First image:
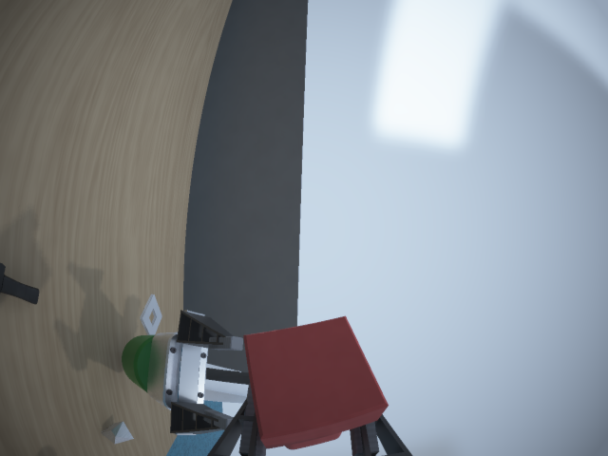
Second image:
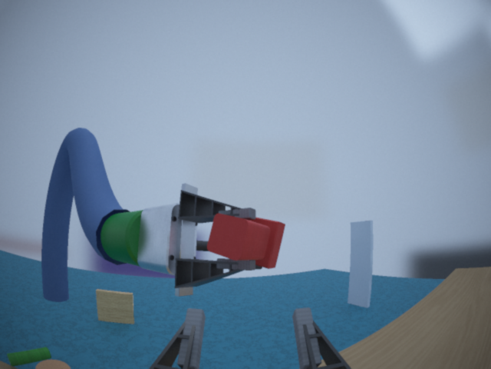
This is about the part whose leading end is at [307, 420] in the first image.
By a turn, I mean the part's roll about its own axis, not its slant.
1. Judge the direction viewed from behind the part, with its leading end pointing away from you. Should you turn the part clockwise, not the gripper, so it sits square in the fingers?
Yes
